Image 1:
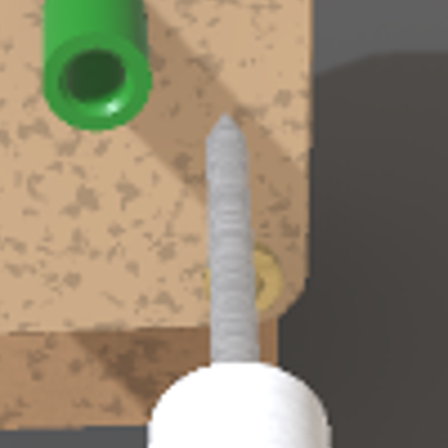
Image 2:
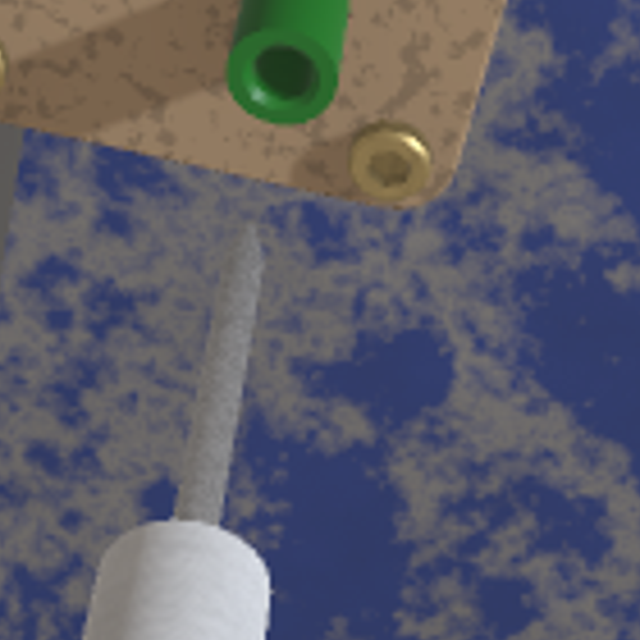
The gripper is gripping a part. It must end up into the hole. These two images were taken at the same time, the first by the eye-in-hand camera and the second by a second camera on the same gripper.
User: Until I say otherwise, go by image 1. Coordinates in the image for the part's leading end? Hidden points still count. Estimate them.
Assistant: [225, 115]

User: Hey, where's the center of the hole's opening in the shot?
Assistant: [96, 82]

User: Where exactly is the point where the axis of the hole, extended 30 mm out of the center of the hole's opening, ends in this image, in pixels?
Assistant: [104, 299]

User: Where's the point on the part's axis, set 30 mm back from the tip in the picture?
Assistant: [235, 345]

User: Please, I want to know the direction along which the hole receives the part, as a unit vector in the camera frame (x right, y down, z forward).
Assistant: [-0.01, -0.56, 0.83]

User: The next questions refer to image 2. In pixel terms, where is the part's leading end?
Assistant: [249, 225]

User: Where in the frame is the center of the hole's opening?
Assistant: [281, 77]

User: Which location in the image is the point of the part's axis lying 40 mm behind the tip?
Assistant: [183, 593]

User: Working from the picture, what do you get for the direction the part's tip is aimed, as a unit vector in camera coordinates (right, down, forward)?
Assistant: [0.01, -0.59, 0.81]

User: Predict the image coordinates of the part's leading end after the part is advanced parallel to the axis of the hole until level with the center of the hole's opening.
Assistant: [258, 178]

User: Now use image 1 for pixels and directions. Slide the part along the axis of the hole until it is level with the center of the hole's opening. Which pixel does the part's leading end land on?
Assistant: [220, 77]

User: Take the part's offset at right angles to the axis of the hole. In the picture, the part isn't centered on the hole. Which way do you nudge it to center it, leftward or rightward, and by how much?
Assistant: Leftward, 9.1 mm

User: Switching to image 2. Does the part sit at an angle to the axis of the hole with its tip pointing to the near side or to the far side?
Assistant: Far side

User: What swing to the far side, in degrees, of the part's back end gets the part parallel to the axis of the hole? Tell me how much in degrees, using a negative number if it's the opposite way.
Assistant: 3

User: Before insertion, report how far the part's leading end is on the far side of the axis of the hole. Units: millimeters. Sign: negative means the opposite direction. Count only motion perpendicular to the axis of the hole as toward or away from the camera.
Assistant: 9.1
